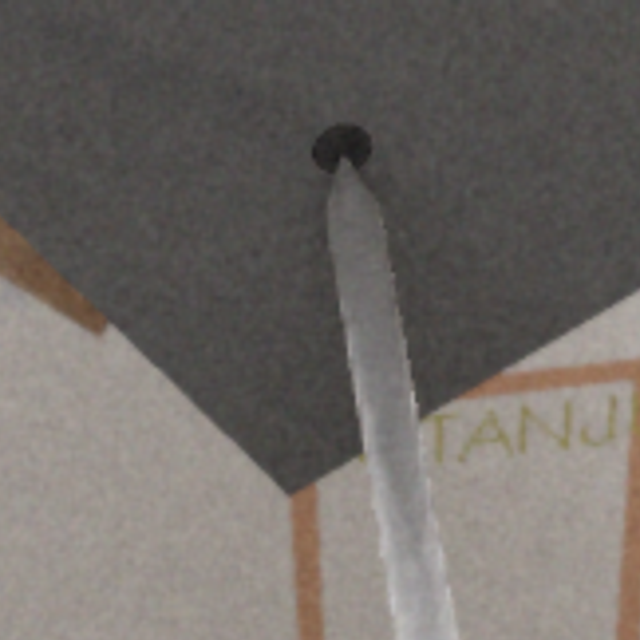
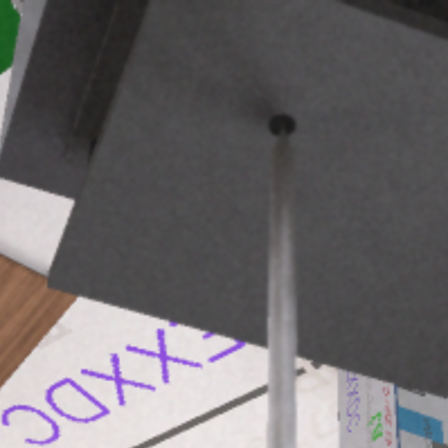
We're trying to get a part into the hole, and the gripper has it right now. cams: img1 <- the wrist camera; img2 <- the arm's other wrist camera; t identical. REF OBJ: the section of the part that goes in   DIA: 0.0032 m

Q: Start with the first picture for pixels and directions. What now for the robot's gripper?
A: It's lined up and straight, so guide it straight in.
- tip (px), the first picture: (343, 159)
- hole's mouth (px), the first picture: (342, 149)
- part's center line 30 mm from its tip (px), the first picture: (406, 521)
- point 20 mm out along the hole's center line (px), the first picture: (383, 382)
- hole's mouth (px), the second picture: (282, 125)
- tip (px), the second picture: (283, 131)
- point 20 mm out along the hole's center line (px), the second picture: (281, 234)
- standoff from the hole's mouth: 1 mm
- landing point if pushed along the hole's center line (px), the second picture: (283, 125)
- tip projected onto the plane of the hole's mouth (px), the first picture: (341, 148)

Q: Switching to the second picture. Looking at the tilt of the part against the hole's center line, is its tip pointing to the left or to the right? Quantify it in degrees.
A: left, 0.1°
